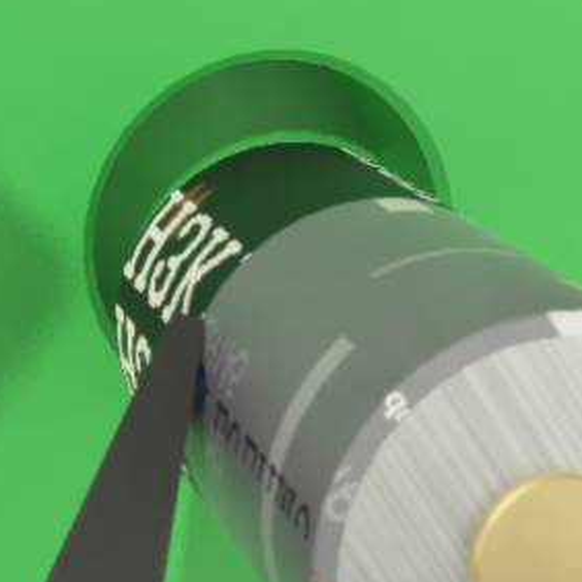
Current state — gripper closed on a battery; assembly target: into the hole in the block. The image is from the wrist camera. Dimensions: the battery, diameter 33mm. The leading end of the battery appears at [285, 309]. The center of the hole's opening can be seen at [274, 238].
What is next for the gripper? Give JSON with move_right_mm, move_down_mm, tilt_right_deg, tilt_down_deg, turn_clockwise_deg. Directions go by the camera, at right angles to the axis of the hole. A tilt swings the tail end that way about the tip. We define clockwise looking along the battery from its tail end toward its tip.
{"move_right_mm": 1.7, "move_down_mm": -4.7, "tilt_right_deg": 0, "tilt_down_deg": 0, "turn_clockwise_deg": 0}
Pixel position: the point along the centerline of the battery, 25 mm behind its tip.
[371, 388]
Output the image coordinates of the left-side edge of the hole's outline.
[95, 256]
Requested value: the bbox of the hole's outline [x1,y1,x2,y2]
[96, 61, 440, 410]
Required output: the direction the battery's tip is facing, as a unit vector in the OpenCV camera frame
[-0.38, -0.16, 0.91]
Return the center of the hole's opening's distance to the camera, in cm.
19.5 cm
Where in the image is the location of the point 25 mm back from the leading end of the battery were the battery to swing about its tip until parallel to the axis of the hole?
[371, 388]
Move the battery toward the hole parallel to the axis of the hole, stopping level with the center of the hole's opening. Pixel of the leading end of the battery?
[259, 285]
